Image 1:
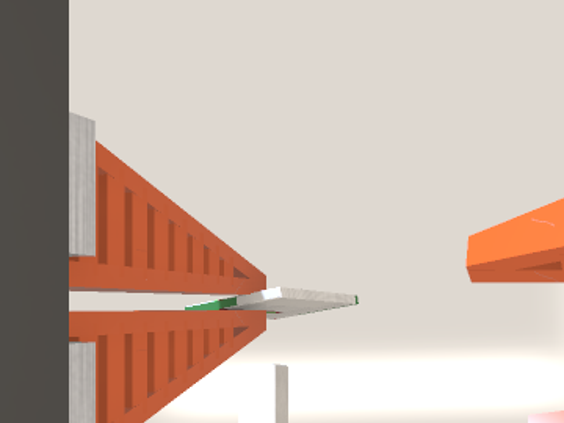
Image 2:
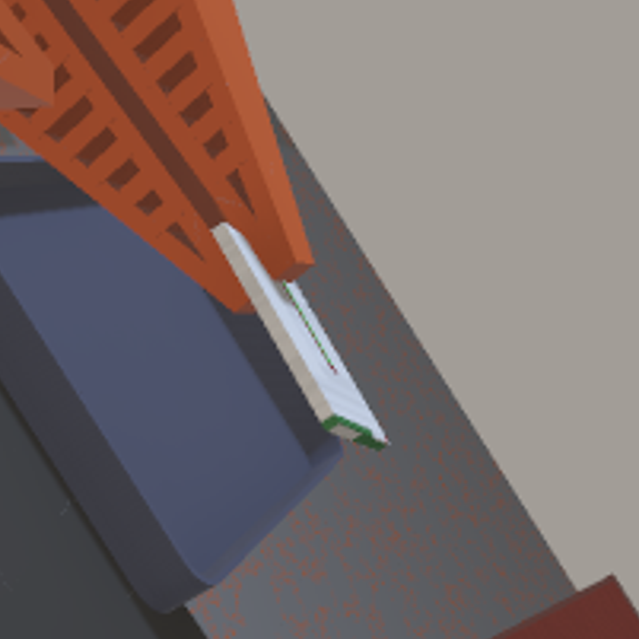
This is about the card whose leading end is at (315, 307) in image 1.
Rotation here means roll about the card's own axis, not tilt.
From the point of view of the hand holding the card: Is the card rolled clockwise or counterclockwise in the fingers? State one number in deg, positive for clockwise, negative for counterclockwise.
-9

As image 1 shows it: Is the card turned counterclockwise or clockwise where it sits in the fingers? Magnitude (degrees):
Counterclockwise, 9°

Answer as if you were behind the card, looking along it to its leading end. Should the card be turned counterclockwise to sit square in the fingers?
No
